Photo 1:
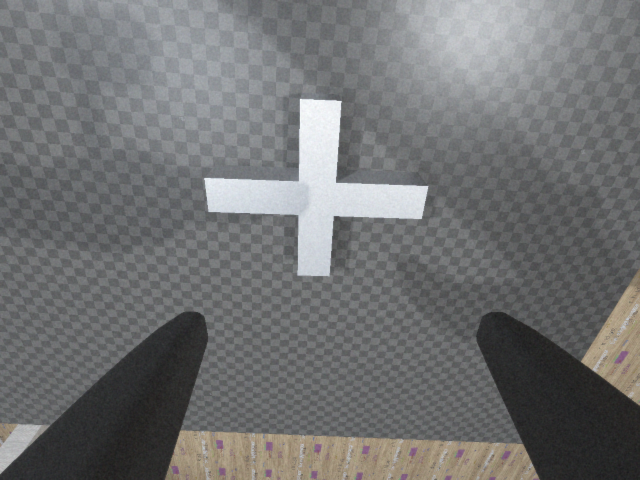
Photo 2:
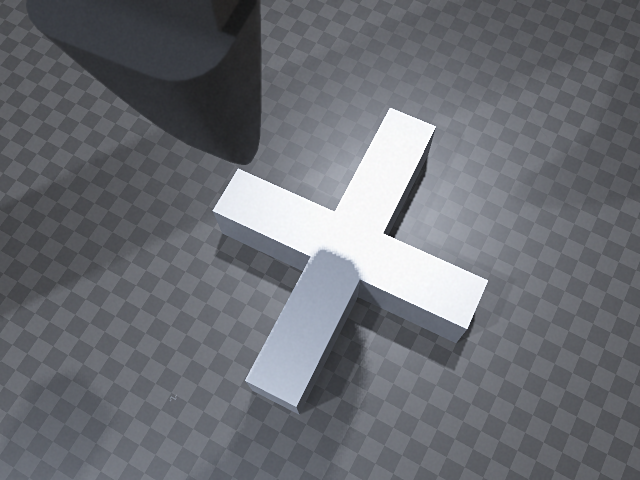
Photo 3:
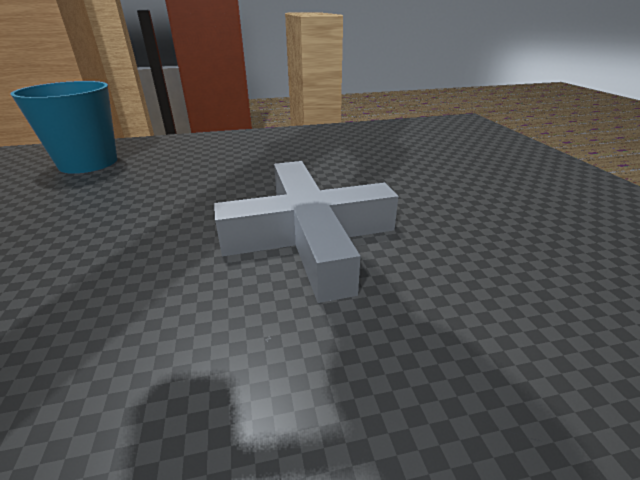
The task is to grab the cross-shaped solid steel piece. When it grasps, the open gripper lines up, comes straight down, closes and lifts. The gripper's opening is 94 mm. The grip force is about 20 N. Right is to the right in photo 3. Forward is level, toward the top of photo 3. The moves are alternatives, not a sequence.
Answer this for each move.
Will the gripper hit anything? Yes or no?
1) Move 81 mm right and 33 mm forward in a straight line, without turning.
No
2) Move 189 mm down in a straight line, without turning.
Yes
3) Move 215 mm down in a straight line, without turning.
Yes
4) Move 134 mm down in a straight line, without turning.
No
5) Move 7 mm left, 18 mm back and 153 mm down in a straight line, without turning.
No
